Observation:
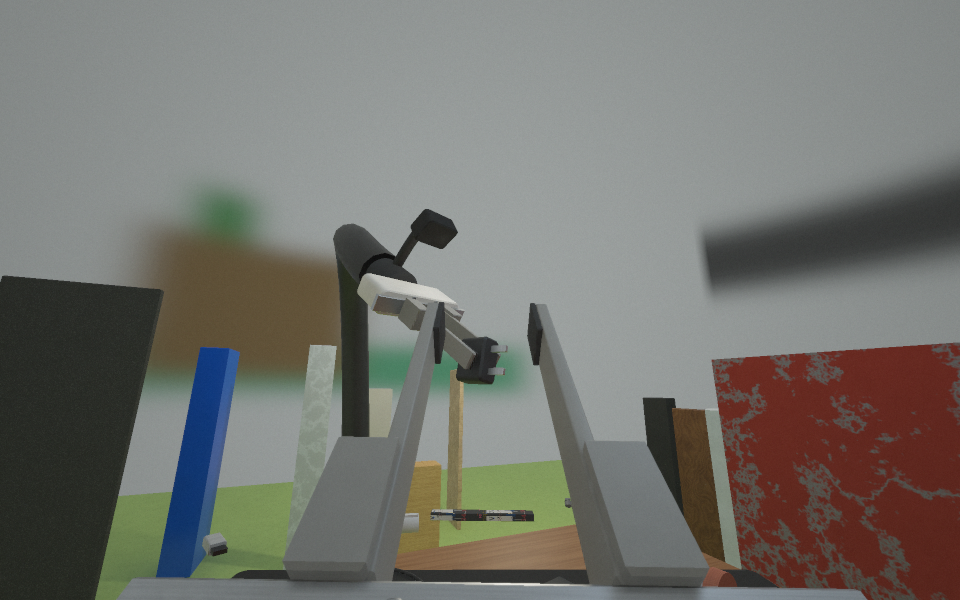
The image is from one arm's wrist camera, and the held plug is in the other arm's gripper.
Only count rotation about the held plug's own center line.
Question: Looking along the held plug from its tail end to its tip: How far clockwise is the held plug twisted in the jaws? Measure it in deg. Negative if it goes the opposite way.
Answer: -13.3
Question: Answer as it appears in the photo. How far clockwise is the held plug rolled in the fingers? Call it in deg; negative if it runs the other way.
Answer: +13.3
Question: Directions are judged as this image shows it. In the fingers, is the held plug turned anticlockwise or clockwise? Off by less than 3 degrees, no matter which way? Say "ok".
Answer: Clockwise
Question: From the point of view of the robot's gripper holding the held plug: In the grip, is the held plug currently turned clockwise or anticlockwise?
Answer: Anticlockwise
